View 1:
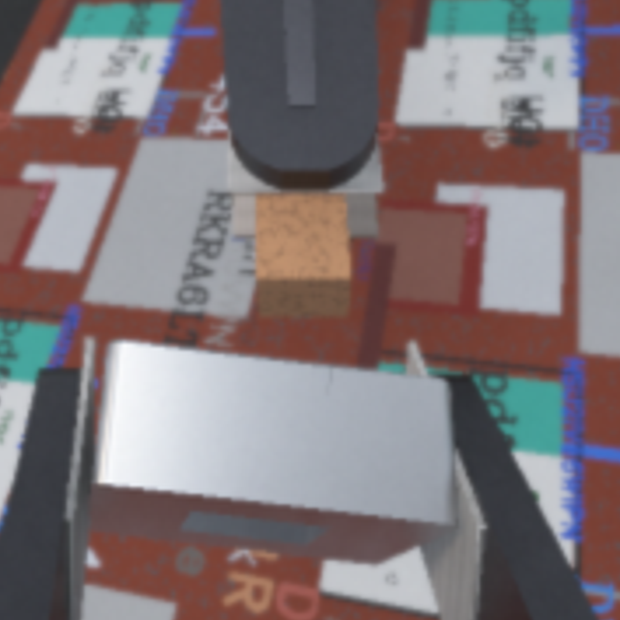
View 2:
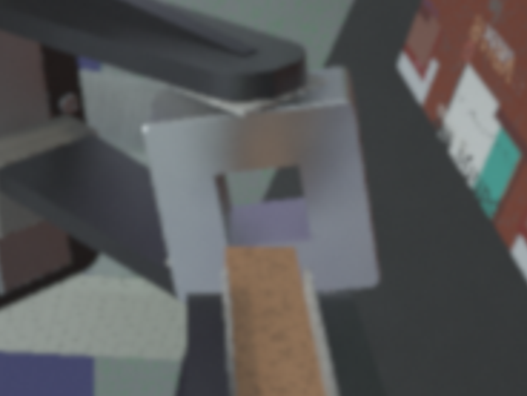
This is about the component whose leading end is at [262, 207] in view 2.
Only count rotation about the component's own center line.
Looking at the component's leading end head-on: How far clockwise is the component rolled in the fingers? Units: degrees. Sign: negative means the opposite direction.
-4
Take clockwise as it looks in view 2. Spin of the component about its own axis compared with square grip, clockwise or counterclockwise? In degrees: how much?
Counterclockwise, 4°
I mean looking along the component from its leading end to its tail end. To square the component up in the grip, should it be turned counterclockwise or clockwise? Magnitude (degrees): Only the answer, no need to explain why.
Clockwise, 4°
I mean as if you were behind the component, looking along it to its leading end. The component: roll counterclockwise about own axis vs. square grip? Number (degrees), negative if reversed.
-4
